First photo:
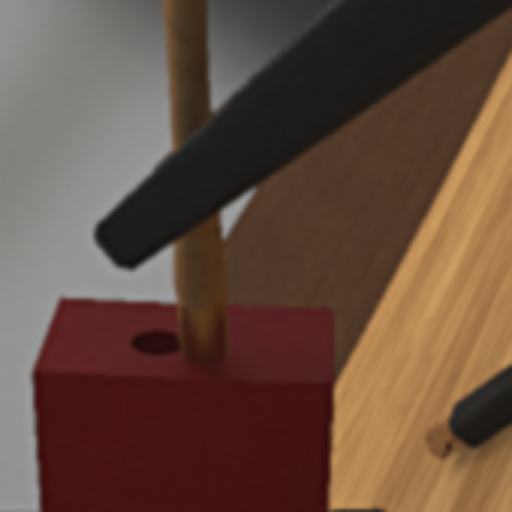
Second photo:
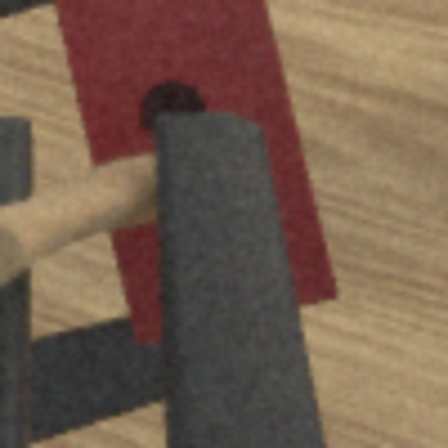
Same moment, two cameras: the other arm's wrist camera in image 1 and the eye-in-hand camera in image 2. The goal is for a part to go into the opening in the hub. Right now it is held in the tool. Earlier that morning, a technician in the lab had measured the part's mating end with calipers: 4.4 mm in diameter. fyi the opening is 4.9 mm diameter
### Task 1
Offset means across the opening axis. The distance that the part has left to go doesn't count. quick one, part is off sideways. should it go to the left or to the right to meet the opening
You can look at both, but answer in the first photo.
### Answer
to the left
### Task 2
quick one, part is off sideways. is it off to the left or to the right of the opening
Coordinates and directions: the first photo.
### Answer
to the right
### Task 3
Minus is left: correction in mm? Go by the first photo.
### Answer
-4.2 mm
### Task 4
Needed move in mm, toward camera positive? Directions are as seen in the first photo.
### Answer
-2.7 mm
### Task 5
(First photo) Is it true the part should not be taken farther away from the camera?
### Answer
No
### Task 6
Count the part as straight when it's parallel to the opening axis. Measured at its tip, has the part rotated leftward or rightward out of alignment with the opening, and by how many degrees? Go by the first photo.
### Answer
Rightward, 3.1°
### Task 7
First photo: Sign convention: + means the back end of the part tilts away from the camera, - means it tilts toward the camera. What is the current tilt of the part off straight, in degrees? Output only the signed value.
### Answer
-10.3
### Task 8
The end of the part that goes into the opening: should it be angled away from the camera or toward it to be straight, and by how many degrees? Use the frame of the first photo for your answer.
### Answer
Toward the camera, 10.3°
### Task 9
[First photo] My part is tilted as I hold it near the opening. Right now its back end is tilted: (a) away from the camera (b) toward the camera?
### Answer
b
